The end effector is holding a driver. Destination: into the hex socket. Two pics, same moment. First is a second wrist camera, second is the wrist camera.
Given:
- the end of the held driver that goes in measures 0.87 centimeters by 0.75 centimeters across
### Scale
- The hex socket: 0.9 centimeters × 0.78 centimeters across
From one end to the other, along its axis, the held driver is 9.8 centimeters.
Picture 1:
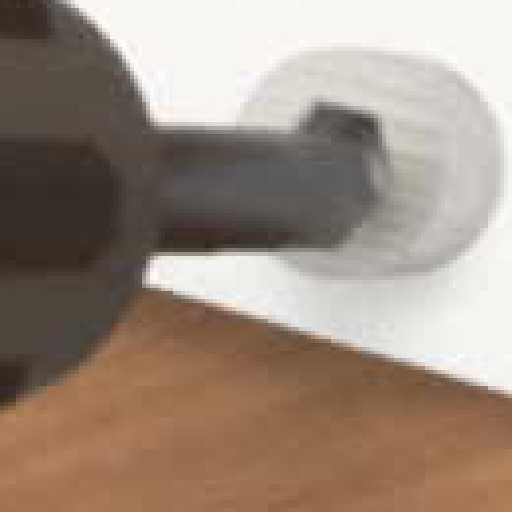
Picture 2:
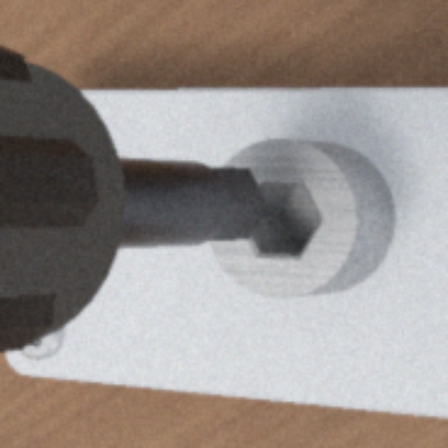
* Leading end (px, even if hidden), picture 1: (325, 190)
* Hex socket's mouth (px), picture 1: (333, 162)
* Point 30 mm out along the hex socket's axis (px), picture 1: (131, 157)
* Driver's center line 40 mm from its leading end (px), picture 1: (31, 188)
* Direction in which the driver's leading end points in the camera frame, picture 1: [0.61, 0.02, 0.79]
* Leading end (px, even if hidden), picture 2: (232, 203)
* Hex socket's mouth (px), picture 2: (278, 218)
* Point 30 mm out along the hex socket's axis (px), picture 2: (147, 219)
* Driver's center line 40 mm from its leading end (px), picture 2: (36, 202)
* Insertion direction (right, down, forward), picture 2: [0.61, 0.02, 0.79]
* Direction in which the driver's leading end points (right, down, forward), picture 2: [0.61, 0.02, 0.79]
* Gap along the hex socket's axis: 6.0 mm
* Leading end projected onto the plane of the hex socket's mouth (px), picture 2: (256, 204)
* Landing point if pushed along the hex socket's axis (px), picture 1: (361, 190)
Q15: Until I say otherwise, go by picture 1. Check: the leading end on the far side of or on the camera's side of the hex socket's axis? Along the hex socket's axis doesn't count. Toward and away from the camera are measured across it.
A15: Camera's side
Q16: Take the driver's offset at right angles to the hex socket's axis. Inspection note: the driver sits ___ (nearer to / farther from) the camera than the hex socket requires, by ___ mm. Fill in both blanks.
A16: Nearer to, 2.2 mm
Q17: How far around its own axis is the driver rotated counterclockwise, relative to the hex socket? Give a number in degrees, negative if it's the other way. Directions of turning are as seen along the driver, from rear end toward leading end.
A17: 1
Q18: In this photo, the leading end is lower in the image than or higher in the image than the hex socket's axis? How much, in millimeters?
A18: Lower, 2.0 mm
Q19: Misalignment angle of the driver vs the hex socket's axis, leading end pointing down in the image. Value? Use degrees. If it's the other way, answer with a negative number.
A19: 0
